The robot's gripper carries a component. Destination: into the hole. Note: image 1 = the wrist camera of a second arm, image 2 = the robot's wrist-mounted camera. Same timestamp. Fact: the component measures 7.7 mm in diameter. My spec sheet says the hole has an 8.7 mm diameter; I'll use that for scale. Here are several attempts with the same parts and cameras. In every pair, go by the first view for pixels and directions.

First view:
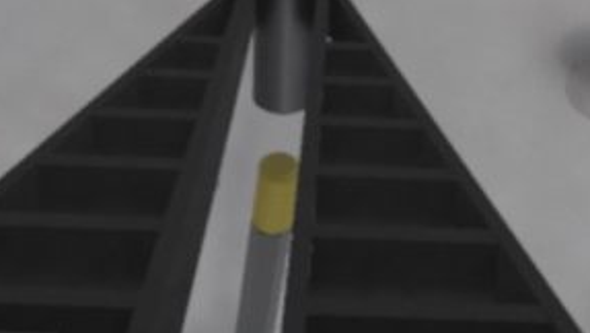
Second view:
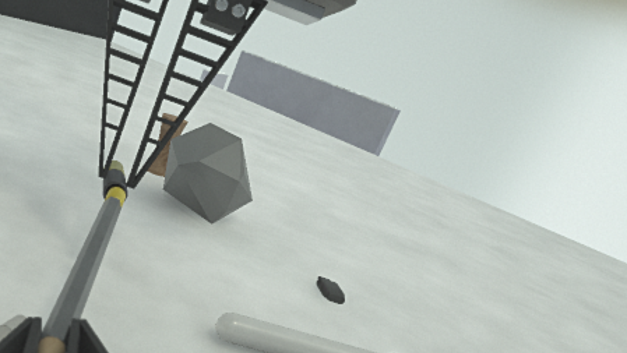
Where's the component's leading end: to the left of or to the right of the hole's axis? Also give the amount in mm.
0 mm

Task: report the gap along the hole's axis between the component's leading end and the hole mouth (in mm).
12 mm

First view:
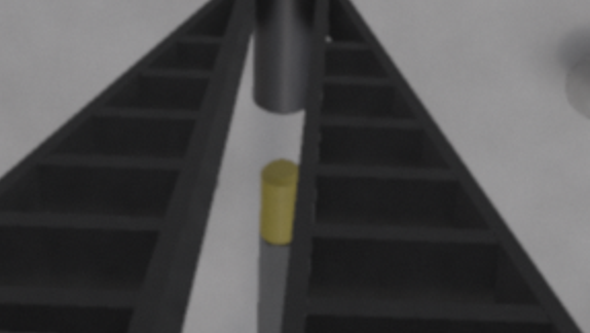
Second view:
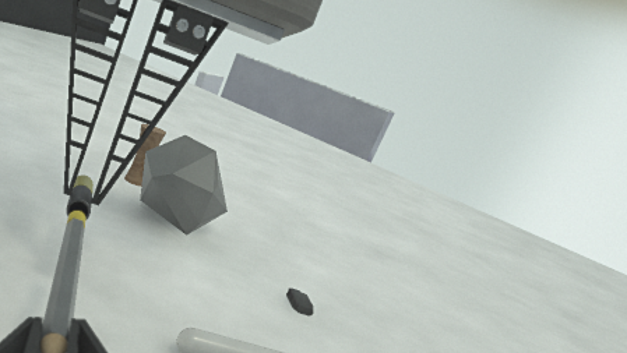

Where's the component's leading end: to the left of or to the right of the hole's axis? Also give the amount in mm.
0 mm

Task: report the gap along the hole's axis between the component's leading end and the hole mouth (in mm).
15 mm
